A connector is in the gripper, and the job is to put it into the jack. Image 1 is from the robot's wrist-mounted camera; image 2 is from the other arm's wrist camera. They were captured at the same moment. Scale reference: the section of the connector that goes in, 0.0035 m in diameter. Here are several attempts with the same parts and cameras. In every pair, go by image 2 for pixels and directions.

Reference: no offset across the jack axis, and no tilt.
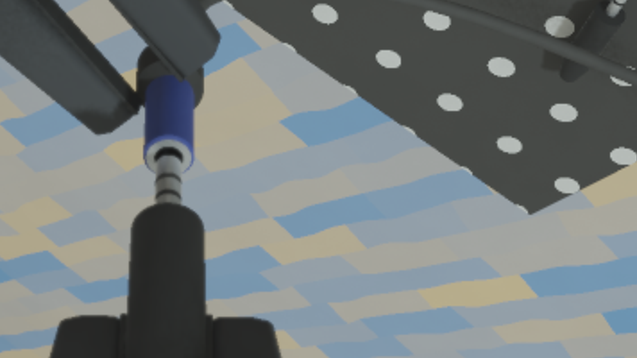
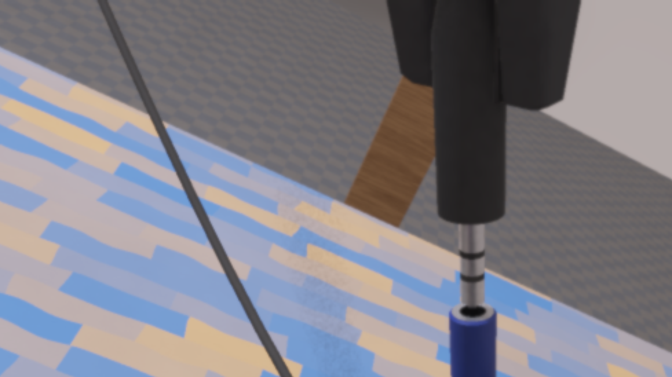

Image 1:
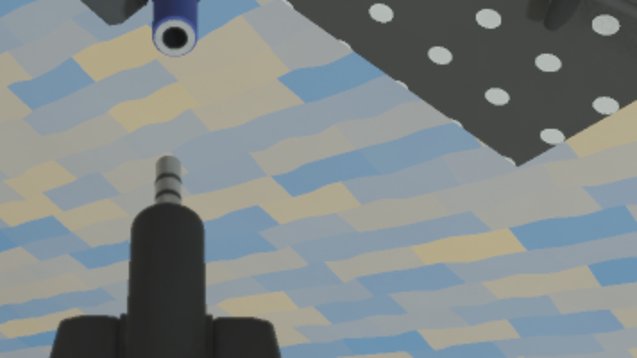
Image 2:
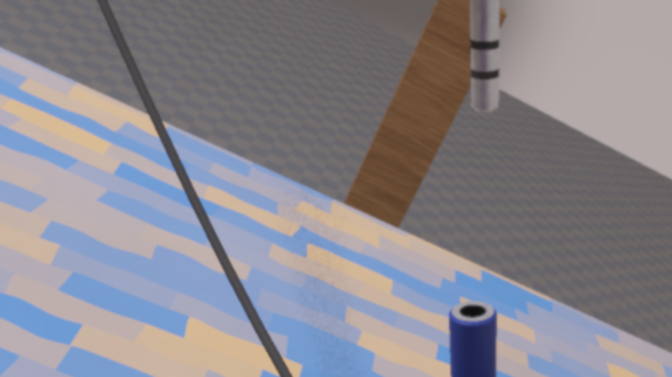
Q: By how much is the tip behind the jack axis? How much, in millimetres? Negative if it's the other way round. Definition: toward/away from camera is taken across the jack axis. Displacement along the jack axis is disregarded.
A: 1.1
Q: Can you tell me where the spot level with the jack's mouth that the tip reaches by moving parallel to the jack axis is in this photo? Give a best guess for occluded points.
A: (485, 307)

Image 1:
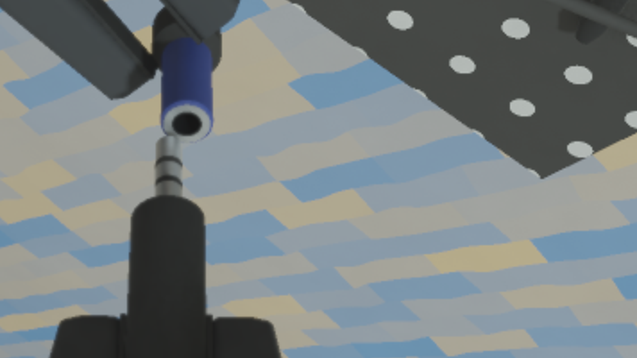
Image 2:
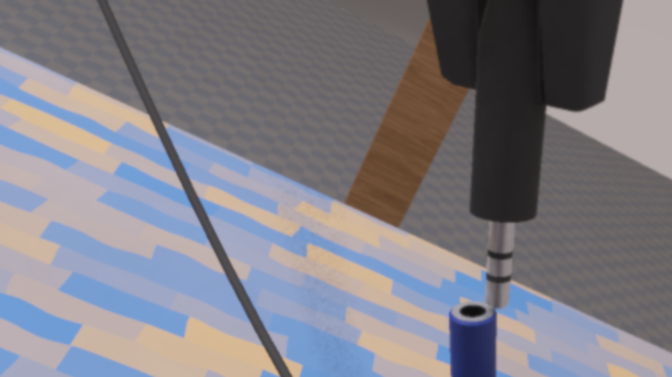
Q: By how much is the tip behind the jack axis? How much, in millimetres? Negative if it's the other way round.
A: 0.4
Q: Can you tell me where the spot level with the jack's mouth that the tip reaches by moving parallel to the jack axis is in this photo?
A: (496, 309)

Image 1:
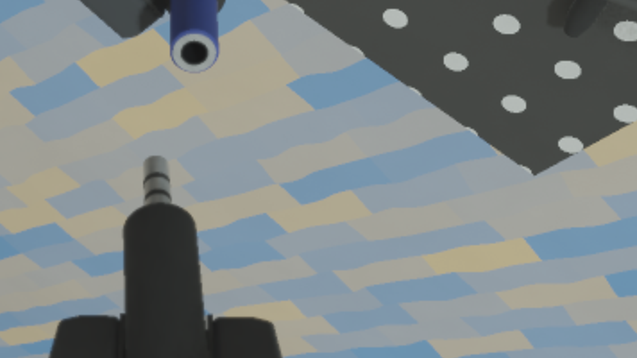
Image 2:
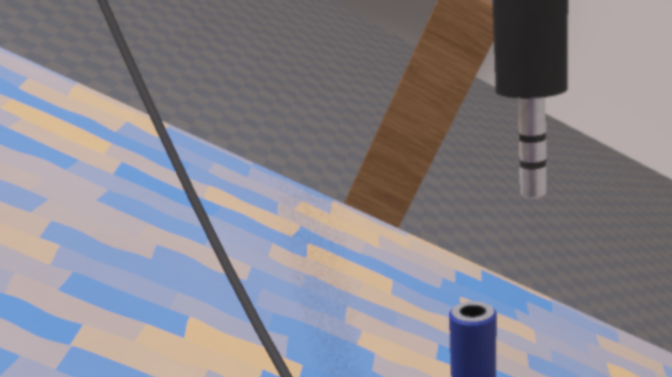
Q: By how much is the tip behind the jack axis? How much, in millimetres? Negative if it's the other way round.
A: 1.8
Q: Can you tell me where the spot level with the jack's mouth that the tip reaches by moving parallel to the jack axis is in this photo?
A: (530, 305)
